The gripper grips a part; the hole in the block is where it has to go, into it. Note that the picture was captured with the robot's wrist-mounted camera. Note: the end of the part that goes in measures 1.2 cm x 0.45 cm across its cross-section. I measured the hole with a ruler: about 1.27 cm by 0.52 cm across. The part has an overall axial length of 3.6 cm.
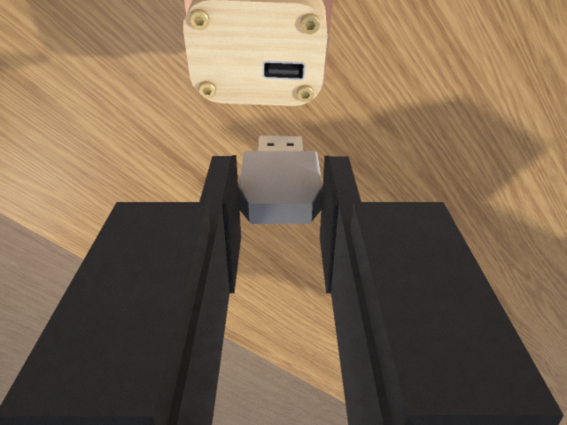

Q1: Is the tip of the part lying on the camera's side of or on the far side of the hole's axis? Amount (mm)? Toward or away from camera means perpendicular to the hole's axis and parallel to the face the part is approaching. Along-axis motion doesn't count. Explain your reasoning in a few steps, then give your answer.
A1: Tip at (280, 143), hole at (283, 70)
Gap along the axis ≈ 31.6 mm
Pushed straight in, it lands at (284, 83)
Its miss has a component of 13.0 px away from the camera
Scale that way ≈ 2.77 px/mm
Offset = 13.0 / 2.77 = 4.7 mm
Answer: Far side, 4.7 mm

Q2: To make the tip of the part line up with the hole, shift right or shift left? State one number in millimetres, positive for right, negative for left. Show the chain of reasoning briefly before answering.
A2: Tip at (280, 143), hole at (283, 70)
Gap along the axis ≈ 31.6 mm
Pushed straight in, it lands at (284, 83)
Its miss has a component of 1.1 px right
Scale that way ≈ 3.06 px/mm
Offset = 1.1 / 3.06 = 0.4 mm
Answer: -0.4

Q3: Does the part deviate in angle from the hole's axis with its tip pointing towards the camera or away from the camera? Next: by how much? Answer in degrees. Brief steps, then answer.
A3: If it were straight, the part would be seen about 38° from end-on
It's seen about 25° from end-on
Its rear end leans 38 - 25 = 13° towards the camera, so its tip points away from the camera
Answer: Away, 13 deg

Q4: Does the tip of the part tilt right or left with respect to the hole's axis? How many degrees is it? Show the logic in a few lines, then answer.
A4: Tip at (280, 143)
30 mm back along its center line: (280, 199)
If it were straight, that would be at (275, 222)
The difference has a component of 3.2 px right
At about 4.33 px/mm, that's 3.2 / 4.33 = 0.7 mm
Its rear end leans asin(0.7 / 30) = 1° that way, so its tip points left
Answer: Left, 1 deg
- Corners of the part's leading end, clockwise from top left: (259, 135), (302, 135), (301, 150), (259, 150)
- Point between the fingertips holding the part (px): (280, 198)
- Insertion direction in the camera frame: [0.03, -0.73, 0.68]
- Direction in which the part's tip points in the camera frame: [-0.01, -0.56, 0.83]
